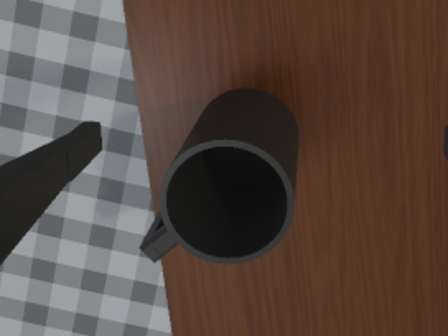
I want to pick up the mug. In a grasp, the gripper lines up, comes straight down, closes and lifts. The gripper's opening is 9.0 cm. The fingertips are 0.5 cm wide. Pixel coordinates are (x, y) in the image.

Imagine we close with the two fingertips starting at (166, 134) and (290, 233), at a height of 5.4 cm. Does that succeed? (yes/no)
yes
